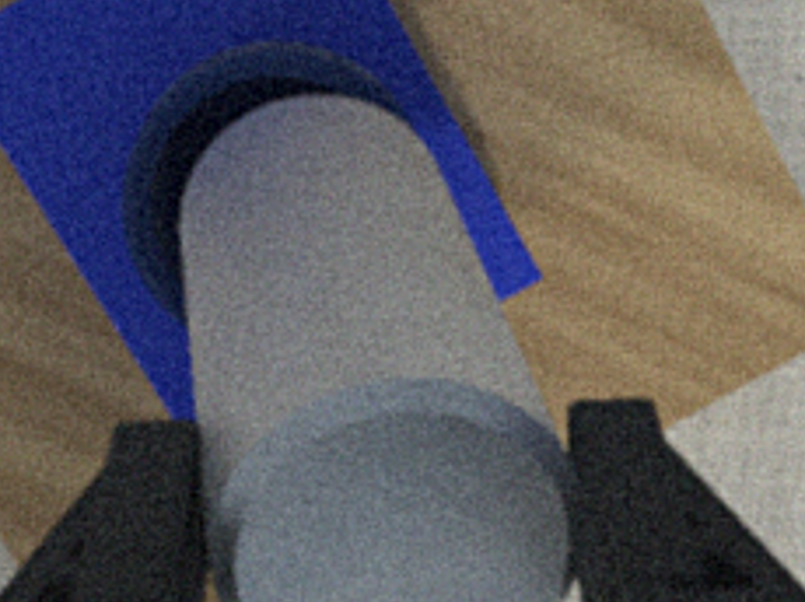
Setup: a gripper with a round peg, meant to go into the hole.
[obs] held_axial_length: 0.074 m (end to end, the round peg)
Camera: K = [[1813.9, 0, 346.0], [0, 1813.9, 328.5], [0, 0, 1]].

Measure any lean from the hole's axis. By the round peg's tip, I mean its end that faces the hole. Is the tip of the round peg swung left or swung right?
It's swung left.
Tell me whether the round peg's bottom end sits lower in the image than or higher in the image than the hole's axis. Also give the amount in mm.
higher, 0.4 mm
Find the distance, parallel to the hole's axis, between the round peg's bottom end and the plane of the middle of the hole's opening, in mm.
Can't tell exactly from nearly end-on: about 0 to 21 mm. A look from the side would help.
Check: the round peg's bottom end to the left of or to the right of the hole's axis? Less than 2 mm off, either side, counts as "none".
right
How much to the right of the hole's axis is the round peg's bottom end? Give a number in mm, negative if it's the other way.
+4.2
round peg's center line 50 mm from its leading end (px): (366, 419)
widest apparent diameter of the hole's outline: 258 px
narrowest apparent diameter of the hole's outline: 253 px
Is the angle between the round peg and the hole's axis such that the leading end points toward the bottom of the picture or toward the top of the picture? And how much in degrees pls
up, 12.0°
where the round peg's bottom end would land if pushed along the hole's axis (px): (312, 203)
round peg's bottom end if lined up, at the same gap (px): (278, 221)
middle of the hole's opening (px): (278, 207)
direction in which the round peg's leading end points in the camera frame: [-0.12, -0.43, 0.89]
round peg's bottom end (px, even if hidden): (314, 217)
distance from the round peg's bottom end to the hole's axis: 4.2 mm
